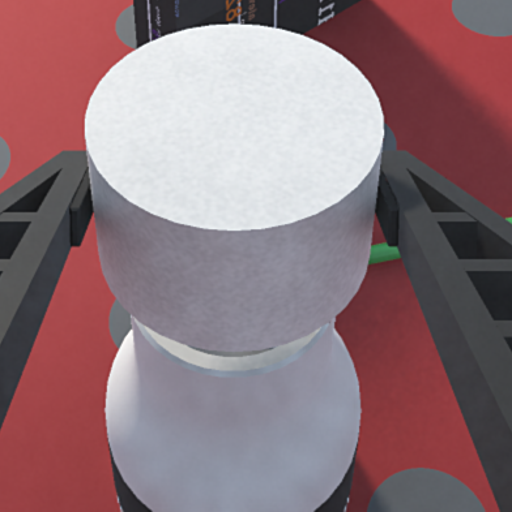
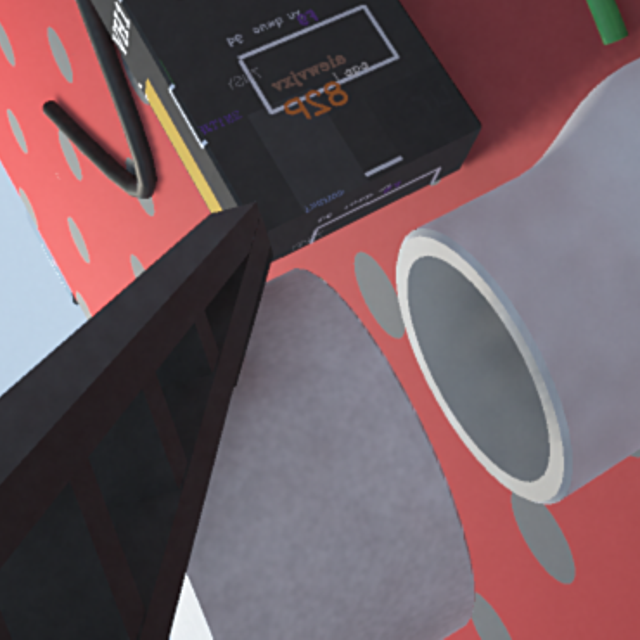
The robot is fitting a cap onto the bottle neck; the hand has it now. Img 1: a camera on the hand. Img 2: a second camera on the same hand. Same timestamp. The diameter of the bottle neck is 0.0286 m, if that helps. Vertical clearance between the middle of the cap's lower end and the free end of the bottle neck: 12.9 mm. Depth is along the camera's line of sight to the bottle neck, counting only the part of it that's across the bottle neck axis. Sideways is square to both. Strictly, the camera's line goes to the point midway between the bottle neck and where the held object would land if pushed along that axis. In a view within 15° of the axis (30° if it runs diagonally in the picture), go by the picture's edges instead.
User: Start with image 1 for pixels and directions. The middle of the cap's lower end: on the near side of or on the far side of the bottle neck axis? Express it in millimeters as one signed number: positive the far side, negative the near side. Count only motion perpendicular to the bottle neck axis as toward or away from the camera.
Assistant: -3

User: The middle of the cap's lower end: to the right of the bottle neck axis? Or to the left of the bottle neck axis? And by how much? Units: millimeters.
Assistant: 0 mm

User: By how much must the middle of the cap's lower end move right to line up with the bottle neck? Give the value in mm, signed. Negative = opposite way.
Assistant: 0

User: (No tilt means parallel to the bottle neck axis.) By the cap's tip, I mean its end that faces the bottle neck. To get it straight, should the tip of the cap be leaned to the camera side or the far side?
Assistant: Lean it 3° to the far side.

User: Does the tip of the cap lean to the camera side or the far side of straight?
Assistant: It leans to the camera side, by 3°.

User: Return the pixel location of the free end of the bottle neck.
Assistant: (232, 280)

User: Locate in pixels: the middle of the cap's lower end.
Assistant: (234, 237)

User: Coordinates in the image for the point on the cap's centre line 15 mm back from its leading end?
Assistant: (234, 153)

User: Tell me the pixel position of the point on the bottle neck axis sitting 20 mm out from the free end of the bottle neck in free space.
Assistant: (232, 184)

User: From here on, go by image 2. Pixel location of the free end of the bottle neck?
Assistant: (474, 368)

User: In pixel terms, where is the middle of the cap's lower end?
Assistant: (373, 442)

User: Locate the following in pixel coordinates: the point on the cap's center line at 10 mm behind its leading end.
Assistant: (273, 497)

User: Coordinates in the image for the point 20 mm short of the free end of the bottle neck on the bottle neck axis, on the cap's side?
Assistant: (292, 473)

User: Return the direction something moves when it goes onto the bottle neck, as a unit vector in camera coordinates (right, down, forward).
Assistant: [0.82, -0.34, 0.46]

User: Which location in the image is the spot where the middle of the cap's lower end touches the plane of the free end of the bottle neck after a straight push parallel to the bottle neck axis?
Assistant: (488, 375)

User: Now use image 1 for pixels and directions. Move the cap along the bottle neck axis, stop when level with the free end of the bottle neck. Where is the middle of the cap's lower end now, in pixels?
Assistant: (234, 297)
